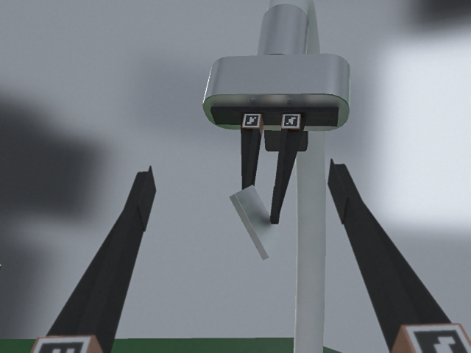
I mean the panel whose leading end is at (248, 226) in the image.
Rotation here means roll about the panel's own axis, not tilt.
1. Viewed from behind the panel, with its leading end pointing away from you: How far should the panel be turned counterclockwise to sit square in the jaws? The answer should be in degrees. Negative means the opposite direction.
31

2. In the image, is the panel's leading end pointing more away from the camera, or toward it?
Toward

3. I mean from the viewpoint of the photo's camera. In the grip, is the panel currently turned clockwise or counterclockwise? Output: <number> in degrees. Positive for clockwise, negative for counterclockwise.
-31
